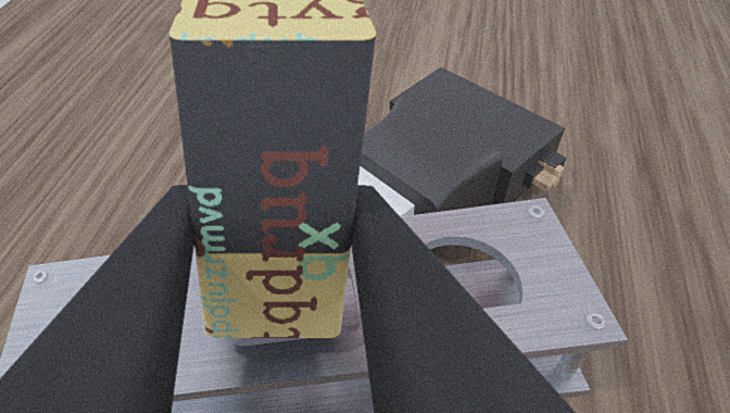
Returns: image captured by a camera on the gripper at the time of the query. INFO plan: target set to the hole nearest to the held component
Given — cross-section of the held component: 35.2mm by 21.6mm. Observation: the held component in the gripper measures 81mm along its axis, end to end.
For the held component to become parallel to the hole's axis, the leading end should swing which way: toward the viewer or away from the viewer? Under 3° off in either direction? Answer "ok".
Away
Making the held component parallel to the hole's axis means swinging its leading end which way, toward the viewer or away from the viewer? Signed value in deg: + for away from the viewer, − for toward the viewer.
8
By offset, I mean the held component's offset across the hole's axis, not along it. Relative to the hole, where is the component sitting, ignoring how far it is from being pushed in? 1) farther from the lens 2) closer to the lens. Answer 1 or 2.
2
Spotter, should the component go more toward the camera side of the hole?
No
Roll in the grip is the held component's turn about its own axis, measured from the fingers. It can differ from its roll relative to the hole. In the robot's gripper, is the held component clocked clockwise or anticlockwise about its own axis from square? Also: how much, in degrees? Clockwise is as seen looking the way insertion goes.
0°
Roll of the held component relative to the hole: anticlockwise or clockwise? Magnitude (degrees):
Clockwise, 3°
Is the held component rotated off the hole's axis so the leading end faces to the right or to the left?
Left
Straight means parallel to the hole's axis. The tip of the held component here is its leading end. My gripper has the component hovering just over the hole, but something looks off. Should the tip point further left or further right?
Further right.
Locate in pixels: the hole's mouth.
(293, 302)
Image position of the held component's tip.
(272, 304)
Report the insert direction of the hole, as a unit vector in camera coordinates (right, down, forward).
[0.12, 0.70, 0.70]
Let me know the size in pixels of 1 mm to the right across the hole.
3.4
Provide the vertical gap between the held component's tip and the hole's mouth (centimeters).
1.0 cm
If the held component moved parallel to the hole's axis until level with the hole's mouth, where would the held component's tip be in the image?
(276, 321)
